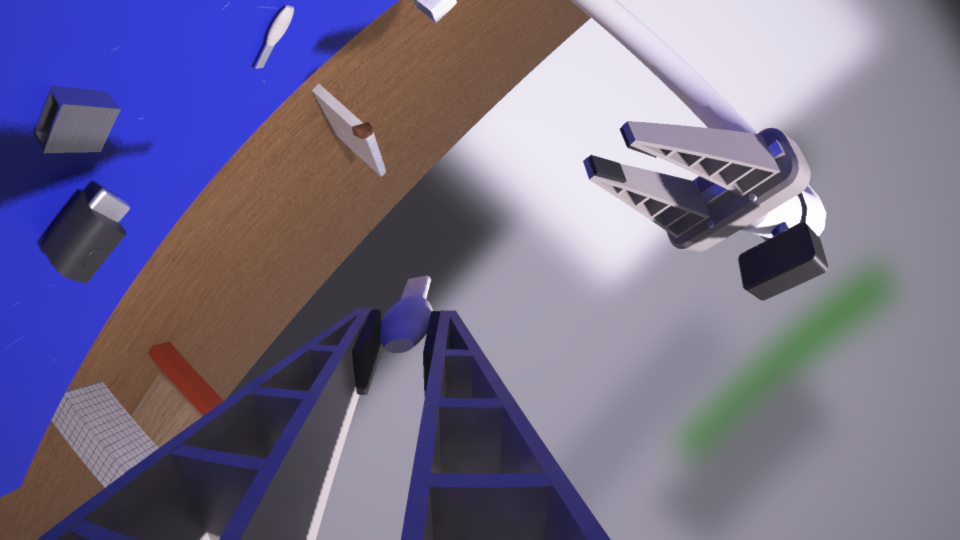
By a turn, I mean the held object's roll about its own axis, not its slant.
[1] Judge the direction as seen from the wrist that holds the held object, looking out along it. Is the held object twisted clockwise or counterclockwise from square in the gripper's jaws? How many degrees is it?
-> counterclockwise, 12°

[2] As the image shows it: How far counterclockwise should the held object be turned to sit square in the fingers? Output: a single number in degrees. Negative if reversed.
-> -12

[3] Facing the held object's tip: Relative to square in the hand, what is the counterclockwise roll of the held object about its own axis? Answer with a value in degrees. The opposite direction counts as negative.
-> -12

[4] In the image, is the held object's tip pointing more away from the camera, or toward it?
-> away
